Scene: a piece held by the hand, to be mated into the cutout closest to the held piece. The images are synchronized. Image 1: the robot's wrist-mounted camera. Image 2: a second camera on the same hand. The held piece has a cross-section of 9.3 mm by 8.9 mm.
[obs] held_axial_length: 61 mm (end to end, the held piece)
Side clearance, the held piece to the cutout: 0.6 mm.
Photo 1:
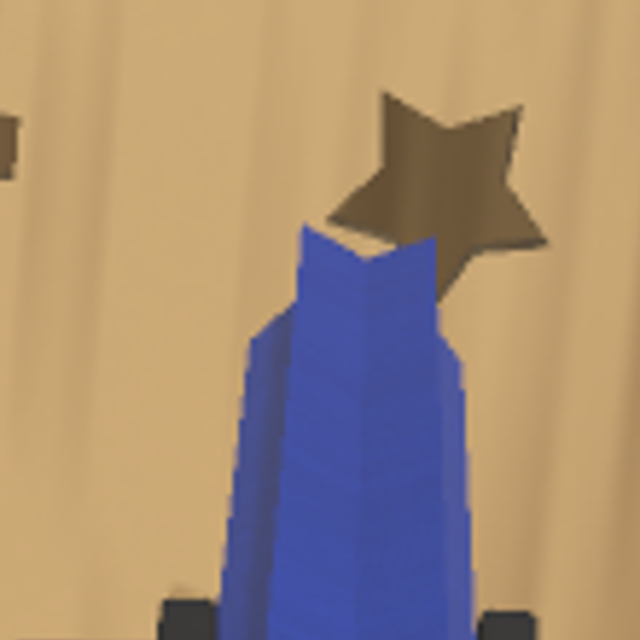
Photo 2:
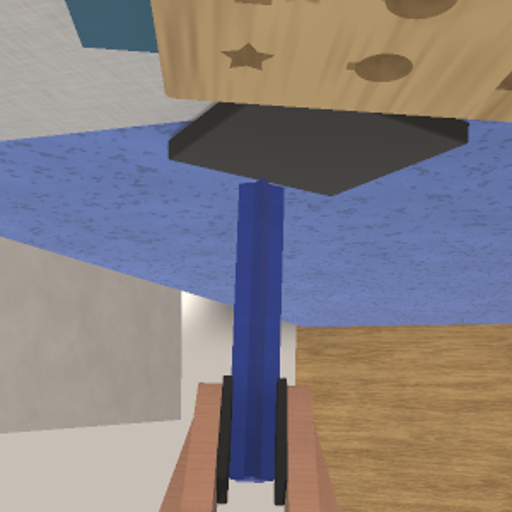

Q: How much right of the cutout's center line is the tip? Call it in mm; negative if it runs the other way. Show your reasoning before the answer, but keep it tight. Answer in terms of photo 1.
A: Tip at (359, 316), cutout at (441, 196)
Gap along the axis ≈ 28.3 mm
Pushed straight in, it lands at (371, 288)
Its miss has a component of 70.7 px left
Scale that way ≈ 19.79 px/mm
Offset = 70.7 / 19.79 = 3.6 mm
Answer: -3.6
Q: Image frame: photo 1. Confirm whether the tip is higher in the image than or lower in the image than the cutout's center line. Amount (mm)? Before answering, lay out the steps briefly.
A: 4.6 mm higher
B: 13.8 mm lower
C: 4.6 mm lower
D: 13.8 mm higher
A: Tip at (359, 316), cutout at (441, 196)
Gap along the axis ≈ 28.3 mm
Pushed straight in, it lands at (371, 288)
Its miss has a component of 92.1 px down in the image
Scale that way ≈ 20.09 px/mm
Offset = 92.1 / 20.09 = 4.6 mm
Answer: C
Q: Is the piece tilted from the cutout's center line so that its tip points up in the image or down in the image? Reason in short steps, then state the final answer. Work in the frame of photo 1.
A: Tip at (359, 316)
30 mm back along its center line: (351, 561)
If it were straight, that would be at (342, 357)
The difference has a component of 206.4 px down in the image
At about 27.91 px/mm, that's 206.4 / 27.91 = 7.4 mm
Its tail end leans asin(7.4 / 30) = 14° that way, so its tip points up in the image
Answer: up
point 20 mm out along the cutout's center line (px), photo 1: (441, 204)
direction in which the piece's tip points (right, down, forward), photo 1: [-0.03, -0.44, 0.90]
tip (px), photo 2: (261, 188)
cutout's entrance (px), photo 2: (247, 57)
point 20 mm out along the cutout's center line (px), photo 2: (245, 155)
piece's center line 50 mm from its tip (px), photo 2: (253, 425)
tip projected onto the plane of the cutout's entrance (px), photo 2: (263, 46)
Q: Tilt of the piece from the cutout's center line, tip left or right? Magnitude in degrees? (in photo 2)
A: right, 1°
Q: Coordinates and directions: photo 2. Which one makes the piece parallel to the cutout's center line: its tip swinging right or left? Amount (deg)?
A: left, 1°
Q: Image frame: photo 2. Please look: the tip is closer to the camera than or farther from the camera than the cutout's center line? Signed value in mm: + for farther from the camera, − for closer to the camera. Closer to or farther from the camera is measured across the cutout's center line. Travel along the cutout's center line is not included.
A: -4.8
